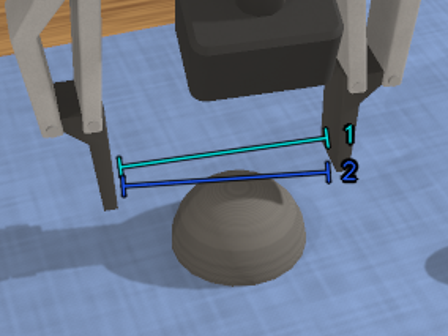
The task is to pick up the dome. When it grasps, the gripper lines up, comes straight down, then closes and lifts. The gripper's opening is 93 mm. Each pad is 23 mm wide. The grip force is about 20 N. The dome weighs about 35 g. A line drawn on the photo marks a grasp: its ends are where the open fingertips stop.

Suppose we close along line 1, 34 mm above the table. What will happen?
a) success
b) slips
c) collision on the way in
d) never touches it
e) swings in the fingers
d
